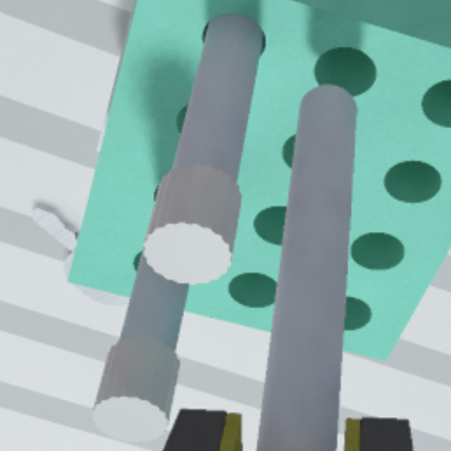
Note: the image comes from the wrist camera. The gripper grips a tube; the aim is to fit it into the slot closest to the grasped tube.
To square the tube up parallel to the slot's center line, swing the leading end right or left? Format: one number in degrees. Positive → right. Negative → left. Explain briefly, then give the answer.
Leading end at (328, 105)
50 mm back along its center line: (306, 345)
If it were straight, that would be at (306, 346)
The difference has a component of 0.1 px right
At about 7.74 px/mm, that's 0.1 / 7.74 = 0.0 mm
Its rear end leans asin(0.0 / 50) = 0° that way
Answer: 0

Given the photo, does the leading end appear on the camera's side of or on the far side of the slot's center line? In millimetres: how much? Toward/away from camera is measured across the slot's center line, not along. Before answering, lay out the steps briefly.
Leading end at (328, 105), slot at (345, 72)
Gap along the axis ≈ 9.6 mm
Pushed straight in, it lands at (332, 70)
Its miss has a component of 1.0 px towards the camera
Scale that way ≈ 4.67 px/mm
Offset = 1.0 / 4.67 = 0.2 mm
Answer: camera's side, 0.2 mm

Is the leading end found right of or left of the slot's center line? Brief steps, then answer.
Leading end at (328, 105), slot at (345, 72)
Gap along the axis ≈ 9.6 mm
Pushed straight in, it lands at (332, 70)
Its miss has a component of 13.4 px left
Scale that way ≈ 5.84 px/mm
Offset = 13.4 / 5.84 = 2.3 mm
Answer: left

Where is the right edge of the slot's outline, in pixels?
(376, 75)

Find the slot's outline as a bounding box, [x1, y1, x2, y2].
[314, 47, 376, 97]

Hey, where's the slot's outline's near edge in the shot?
(347, 47)

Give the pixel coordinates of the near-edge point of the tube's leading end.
(330, 84)

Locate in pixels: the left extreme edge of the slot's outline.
(313, 69)

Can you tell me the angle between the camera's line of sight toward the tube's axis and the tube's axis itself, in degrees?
38°

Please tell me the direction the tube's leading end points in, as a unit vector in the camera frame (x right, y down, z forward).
[0.04, -0.63, 0.78]
